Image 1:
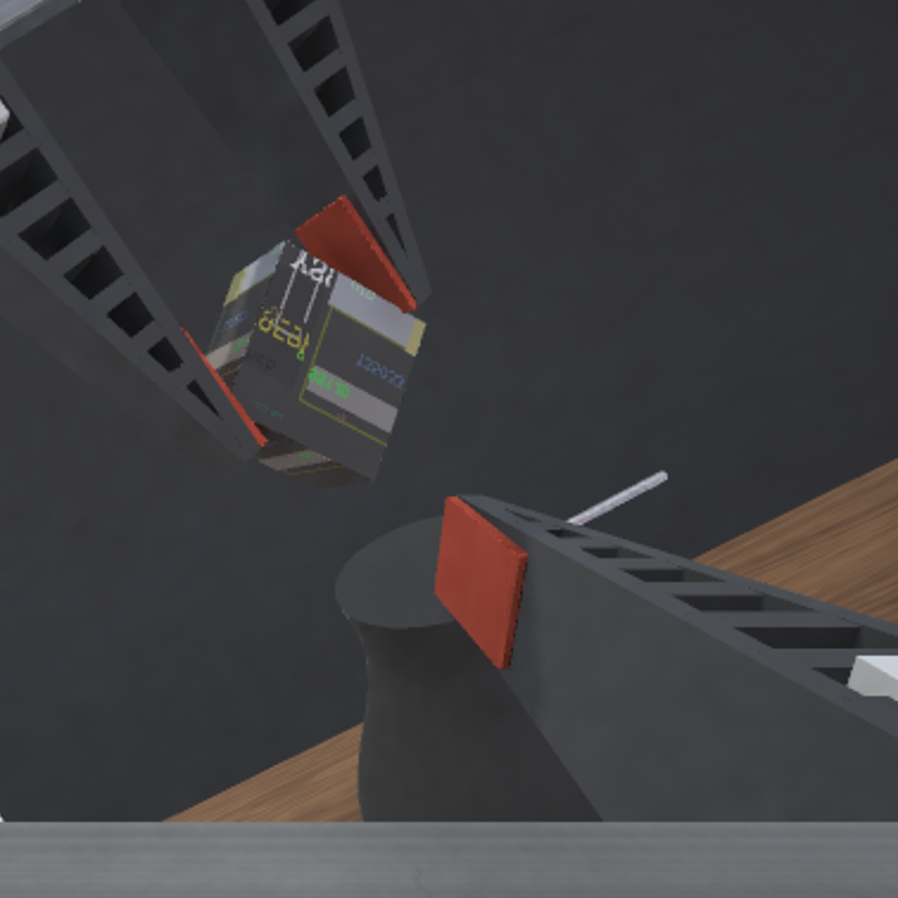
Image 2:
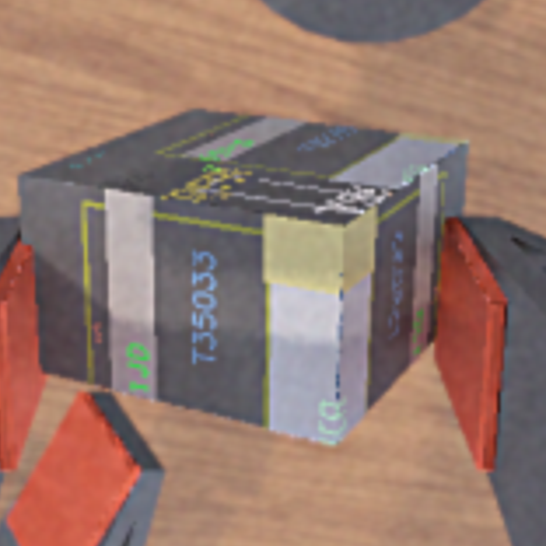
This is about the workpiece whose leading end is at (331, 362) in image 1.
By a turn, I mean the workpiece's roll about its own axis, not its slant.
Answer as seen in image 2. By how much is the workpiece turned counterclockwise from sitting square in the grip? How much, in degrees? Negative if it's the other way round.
-28
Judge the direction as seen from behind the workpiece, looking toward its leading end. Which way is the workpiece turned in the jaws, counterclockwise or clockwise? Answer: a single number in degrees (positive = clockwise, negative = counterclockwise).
28
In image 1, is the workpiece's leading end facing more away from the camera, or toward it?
Toward
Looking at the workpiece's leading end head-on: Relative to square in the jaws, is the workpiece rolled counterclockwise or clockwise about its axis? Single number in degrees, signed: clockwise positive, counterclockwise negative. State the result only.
-28
